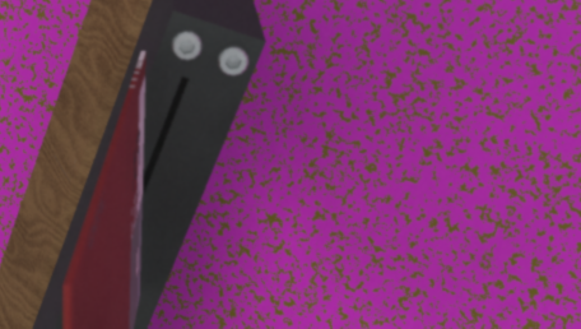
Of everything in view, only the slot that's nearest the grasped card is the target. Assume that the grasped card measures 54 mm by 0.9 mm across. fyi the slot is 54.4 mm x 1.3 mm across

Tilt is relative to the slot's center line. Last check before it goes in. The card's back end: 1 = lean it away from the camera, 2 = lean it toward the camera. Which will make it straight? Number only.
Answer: 1
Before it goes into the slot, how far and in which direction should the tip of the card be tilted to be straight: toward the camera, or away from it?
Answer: 2° toward the camera
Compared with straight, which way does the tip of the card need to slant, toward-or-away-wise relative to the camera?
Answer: Toward the camera
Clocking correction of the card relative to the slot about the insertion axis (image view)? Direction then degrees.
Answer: CW 18 deg
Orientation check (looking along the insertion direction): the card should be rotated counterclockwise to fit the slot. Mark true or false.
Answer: False
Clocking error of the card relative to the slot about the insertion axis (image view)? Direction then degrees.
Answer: CCW 18 deg
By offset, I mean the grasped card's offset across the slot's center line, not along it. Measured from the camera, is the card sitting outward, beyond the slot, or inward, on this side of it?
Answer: Inward
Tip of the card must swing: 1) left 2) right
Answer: 1
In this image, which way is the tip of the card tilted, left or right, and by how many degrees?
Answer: Right, 5 degrees
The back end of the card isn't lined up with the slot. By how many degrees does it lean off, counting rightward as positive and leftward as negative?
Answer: -5°
